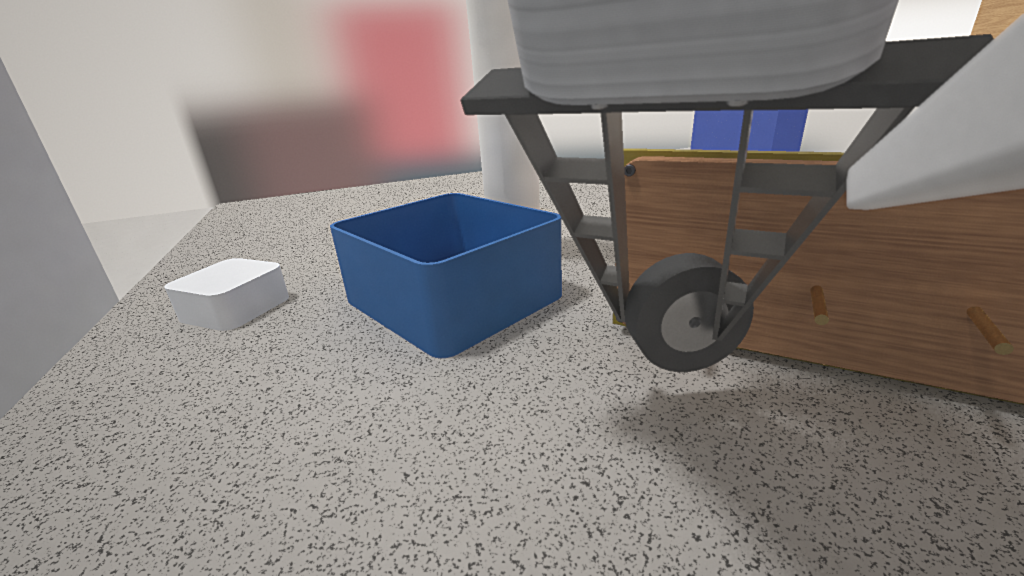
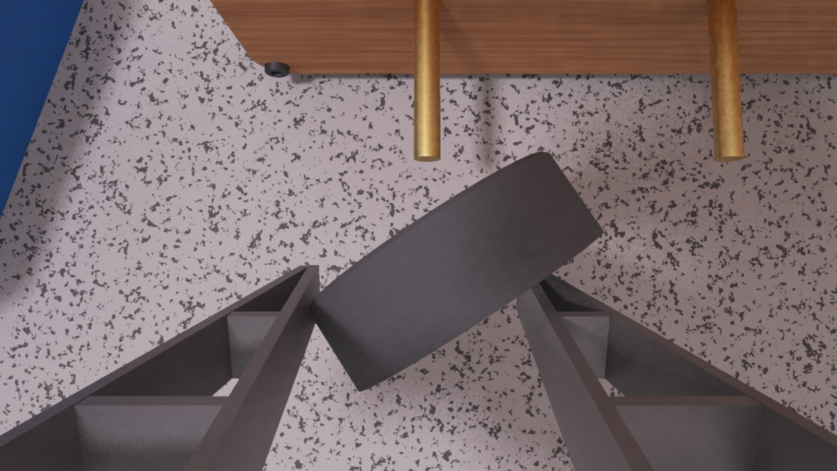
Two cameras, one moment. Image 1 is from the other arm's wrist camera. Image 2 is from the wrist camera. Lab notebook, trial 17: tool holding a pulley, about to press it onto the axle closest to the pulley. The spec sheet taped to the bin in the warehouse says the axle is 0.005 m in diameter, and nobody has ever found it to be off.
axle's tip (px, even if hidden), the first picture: [682, 297]
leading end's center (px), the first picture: [678, 304]
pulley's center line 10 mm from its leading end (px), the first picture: [687, 315]
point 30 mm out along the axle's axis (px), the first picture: [670, 326]
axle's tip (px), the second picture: [427, 159]
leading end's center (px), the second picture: [428, 231]
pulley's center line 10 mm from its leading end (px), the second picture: [458, 278]
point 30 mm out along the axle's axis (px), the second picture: [427, 321]
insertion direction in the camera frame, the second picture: [0.00, -1.00, 0.10]
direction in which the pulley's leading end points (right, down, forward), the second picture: [-0.55, -0.83, 0.10]
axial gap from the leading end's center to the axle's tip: 14 mm
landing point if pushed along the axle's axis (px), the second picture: [427, 155]
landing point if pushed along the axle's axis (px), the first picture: [683, 292]

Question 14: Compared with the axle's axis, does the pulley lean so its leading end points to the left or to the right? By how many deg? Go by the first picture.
left, 32°

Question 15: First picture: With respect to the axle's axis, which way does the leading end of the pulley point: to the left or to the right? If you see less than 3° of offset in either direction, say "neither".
left

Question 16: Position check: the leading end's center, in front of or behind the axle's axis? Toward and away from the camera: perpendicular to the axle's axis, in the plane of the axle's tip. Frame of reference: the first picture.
in front

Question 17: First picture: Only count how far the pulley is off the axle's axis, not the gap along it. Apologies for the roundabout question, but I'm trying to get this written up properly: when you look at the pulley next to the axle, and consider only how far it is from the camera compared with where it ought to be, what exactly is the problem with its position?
It's too close to the camera

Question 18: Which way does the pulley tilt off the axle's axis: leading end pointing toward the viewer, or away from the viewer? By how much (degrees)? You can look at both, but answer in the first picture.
away, 9°

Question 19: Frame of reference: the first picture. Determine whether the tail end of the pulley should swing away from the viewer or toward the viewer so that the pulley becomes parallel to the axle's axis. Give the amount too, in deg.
away, 9°

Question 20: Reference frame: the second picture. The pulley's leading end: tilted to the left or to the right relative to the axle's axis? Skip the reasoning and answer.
left

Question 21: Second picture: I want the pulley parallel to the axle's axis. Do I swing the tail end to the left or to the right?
left
